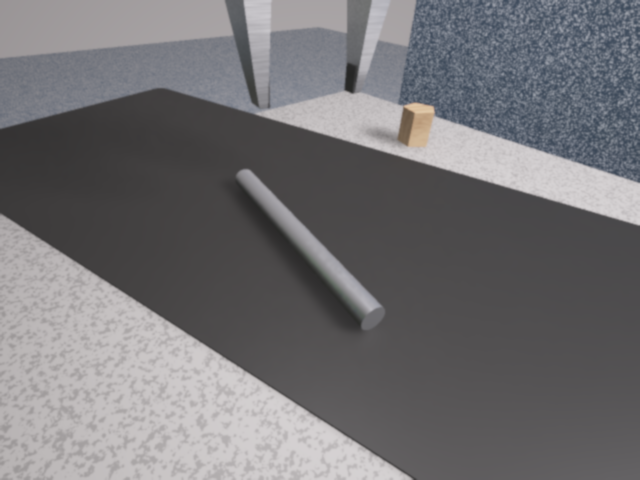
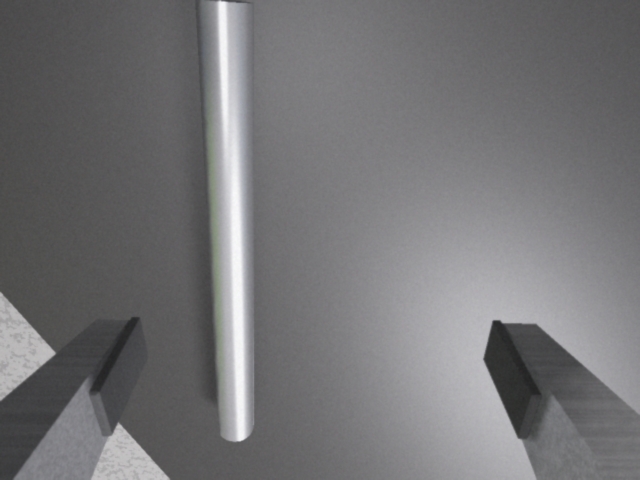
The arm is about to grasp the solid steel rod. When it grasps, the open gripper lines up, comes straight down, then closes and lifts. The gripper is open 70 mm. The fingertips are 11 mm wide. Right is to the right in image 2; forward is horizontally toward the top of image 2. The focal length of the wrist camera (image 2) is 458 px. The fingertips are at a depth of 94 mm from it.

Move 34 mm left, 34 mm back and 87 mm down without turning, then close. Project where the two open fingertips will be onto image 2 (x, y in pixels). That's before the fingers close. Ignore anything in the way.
[147, 259] and [320, 261]

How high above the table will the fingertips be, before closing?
5 mm

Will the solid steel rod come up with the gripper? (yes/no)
yes
